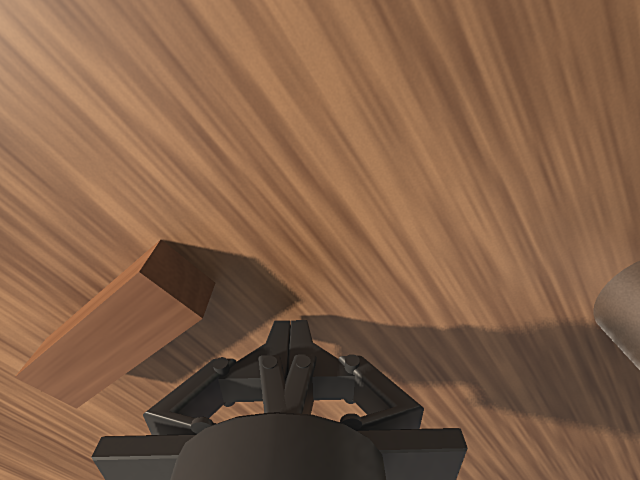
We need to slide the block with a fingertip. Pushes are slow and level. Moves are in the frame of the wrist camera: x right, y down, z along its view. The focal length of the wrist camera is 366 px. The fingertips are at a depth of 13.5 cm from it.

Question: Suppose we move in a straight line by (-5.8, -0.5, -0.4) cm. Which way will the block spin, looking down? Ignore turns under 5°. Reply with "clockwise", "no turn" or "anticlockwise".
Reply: anticlockwise

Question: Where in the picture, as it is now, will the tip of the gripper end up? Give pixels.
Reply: (128, 321)

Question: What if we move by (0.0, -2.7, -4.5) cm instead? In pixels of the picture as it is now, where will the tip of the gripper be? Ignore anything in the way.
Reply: (278, 268)

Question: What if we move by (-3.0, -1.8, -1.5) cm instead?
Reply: (196, 286)
